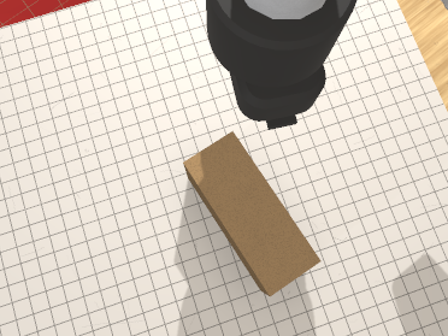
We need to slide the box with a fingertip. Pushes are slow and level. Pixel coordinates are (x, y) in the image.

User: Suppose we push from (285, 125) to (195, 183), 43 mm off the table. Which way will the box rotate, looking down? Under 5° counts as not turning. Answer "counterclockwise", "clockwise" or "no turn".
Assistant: counterclockwise
